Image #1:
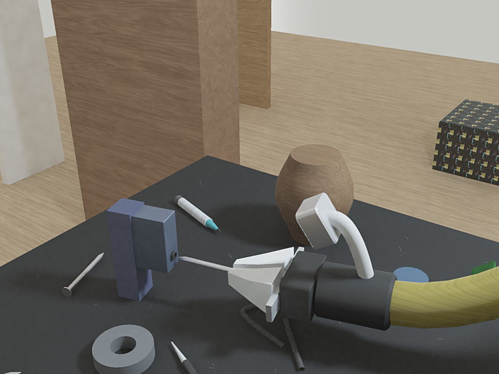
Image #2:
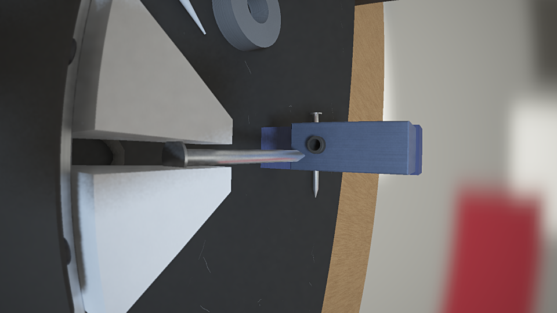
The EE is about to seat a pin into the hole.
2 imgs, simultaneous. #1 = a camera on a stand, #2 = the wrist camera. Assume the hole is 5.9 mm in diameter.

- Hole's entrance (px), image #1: (175,255)
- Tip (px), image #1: (178,257)
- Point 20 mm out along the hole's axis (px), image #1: (193,259)
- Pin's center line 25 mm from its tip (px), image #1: (200,262)
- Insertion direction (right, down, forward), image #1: [-0.93, -0.16, 0.32]
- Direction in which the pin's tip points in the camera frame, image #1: [-0.94, -0.19, 0.29]
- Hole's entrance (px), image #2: (314,144)
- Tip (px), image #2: (304,155)
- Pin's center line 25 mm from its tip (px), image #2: (275,156)
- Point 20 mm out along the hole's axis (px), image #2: (295,143)
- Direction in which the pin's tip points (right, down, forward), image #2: [0.57, -0.02, 0.82]
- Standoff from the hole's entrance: 0.2 mm
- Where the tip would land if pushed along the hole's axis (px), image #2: (304,155)
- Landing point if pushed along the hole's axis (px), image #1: (178,257)

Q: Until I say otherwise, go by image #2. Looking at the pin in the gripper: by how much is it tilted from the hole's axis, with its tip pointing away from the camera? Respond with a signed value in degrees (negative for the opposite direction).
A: -3

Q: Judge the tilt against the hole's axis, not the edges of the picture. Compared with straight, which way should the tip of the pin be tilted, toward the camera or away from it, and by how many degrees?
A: Away from the camera, 3°

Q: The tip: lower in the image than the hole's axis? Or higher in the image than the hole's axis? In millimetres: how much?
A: 5.6 mm lower

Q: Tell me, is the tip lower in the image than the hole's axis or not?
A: Yes

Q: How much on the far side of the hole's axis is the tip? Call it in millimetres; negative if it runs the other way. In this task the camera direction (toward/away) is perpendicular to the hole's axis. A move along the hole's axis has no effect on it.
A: +5.3

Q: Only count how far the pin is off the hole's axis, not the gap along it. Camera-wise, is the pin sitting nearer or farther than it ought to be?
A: farther

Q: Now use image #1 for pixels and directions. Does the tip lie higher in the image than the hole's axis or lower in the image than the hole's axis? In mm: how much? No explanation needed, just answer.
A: 1.0 mm lower
